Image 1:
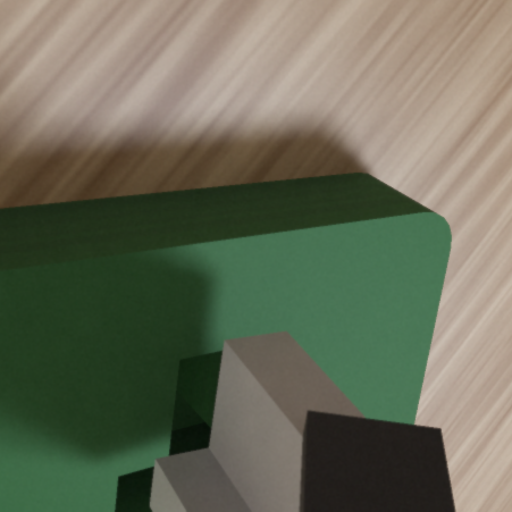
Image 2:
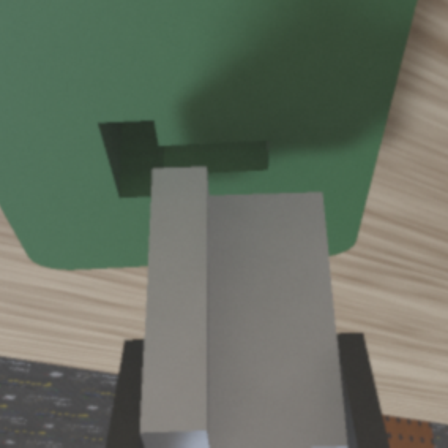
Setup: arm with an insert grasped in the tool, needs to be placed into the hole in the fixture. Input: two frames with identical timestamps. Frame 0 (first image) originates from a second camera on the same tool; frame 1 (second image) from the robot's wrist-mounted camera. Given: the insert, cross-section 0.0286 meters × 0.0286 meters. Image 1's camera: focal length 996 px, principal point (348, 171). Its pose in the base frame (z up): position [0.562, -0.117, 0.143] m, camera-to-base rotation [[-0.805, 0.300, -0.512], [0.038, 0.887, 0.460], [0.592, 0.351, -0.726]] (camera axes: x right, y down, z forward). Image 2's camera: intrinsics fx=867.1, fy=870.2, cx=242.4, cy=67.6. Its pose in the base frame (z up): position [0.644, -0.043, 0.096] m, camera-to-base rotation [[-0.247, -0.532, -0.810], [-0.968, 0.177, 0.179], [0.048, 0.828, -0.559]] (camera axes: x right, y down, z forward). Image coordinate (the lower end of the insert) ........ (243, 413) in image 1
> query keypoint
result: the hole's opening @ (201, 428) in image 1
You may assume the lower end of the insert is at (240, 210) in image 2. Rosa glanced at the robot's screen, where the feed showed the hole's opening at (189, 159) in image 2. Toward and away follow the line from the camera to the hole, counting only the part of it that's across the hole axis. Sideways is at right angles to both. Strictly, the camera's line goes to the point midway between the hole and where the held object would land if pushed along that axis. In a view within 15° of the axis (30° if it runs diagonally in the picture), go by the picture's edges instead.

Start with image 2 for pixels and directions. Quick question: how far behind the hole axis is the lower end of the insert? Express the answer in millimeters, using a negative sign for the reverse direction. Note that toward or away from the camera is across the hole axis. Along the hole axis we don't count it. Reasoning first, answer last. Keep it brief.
Image 2: leading end at (240, 210), hole at (189, 159)
Image 1: leading end at (243, 413), hole at (201, 428)
Let g be the gap along the axis, d the offset away from image 2's camera, and s the offset to the right in image 2
s ≈ 9.0 mm
In image 2 it looks 9.2 mm out along the axis: 0.88 g + 0.47 d - 0.01 s = 9.2
In image 1 it looks 6.4 mm across the axis (right is positive): 0.77 d + 0.64 s = 6.4
Solving: g = 10.1 mm, d = 0.8 mm
Final answer: 0.8
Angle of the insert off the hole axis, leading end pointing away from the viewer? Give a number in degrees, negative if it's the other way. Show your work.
If it were straight, the insert would be seen about 65° from end-on
It's seen about 59° from end-on
Its tail end leans 65 - 59 = 6° toward the viewer, so its leading end points away from the viewer
Final answer: 6
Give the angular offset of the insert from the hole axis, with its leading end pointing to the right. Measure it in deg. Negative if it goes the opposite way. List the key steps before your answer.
Leading end at (240, 210)
30 mm back along its center line: (245, 379)
If it were straight, that would be at (249, 384)
The difference has a component of 4.3 px to the left
At about 6.35 px/mm, that's 4.3 / 6.35 = 0.7 mm
Its tail end leans asin(0.7 / 30) = 1° that way, so its leading end points to the right
Final answer: 1
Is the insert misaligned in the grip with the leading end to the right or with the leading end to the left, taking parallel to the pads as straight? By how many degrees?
0°
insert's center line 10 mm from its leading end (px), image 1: (271, 450)
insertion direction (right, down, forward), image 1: [-0.59, -0.35, 0.73]
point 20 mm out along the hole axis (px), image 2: (190, 264)
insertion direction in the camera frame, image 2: [-0.05, -0.83, 0.56]
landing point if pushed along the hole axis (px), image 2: (237, 160)
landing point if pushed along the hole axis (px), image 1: (212, 381)
